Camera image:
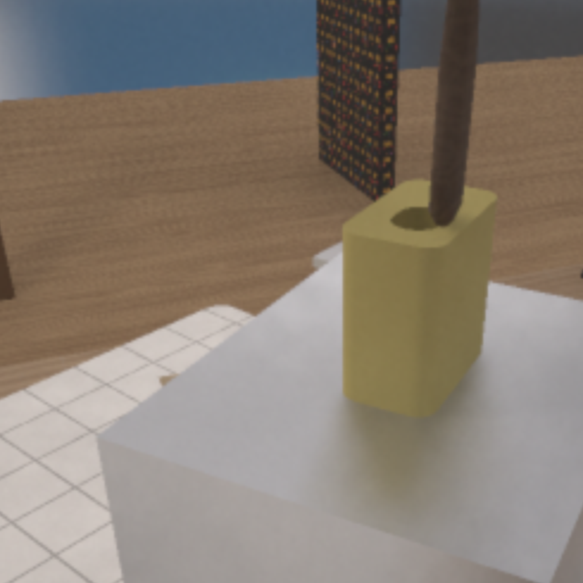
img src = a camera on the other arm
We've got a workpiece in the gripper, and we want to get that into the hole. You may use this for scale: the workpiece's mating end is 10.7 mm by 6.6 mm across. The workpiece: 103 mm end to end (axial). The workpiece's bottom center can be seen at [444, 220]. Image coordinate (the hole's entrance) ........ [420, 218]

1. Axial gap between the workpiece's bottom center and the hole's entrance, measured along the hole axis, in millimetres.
0.7 mm
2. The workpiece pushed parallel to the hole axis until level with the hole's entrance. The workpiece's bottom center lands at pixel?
[444, 223]
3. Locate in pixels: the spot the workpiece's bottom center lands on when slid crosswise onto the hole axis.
[420, 215]
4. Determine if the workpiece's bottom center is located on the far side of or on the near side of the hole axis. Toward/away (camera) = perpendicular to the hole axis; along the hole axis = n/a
Near side
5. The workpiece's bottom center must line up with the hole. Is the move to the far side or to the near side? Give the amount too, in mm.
2.7 mm to the far side
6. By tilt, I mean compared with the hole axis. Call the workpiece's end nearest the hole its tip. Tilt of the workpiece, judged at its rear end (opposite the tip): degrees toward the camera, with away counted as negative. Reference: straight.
11°
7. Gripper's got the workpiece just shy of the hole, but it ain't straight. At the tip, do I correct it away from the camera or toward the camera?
Toward
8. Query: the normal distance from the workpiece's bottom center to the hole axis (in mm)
6.5
